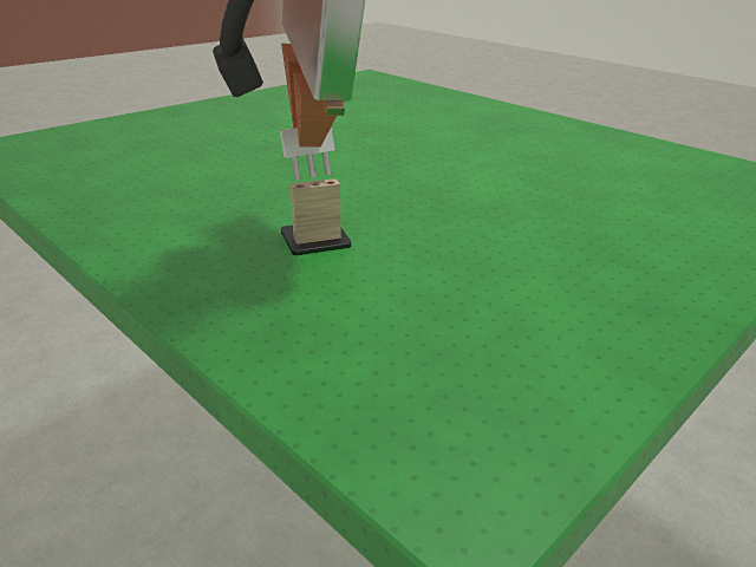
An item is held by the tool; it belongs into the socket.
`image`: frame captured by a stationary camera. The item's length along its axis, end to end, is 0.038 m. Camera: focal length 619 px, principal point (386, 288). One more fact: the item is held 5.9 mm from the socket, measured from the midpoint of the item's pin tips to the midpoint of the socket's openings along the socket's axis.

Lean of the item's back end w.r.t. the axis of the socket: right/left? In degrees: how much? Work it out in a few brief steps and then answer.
Lower end at (313, 177)
20 mm back along its center line: (308, 150)
If it were straight, that would be at (312, 151)
The difference has a component of 3.4 px left
At about 1.34 px/mm, that's 3.4 / 1.34 = 2.5 mm
Its back end leans asin(2.5 / 20) = 7° that way, so its lower end points right
So: Left, 7°

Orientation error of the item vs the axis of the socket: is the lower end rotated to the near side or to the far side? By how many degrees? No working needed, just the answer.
Near side, 15°
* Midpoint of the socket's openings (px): (315, 183)
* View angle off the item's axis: 84°
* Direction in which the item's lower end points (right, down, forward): [0.13, 0.95, 0.29]
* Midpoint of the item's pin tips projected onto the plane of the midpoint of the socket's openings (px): (313, 184)
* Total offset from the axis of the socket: 1.6 mm
